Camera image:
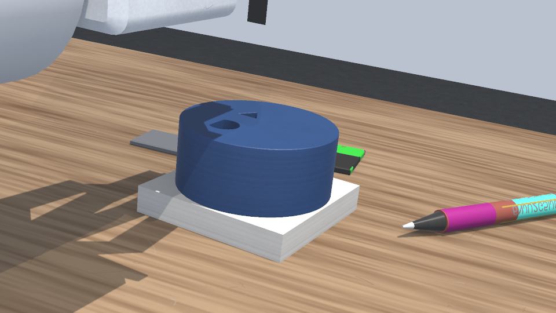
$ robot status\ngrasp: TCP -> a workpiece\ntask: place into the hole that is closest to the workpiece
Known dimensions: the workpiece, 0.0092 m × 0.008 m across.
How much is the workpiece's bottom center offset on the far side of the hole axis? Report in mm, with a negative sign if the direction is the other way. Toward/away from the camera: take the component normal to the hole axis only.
0
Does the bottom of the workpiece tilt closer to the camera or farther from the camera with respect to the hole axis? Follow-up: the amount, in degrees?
0°
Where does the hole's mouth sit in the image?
(250, 114)
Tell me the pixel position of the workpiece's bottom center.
(259, 22)
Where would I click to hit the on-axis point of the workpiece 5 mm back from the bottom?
(260, 10)
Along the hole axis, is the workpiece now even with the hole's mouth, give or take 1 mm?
No
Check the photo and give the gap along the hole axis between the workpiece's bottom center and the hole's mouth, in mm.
41 mm
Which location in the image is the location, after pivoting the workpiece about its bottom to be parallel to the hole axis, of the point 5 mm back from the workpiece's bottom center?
(260, 10)
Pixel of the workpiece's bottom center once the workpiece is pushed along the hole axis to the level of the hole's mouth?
(250, 114)
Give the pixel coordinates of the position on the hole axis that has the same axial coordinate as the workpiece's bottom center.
(259, 22)
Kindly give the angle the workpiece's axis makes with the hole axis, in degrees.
0°
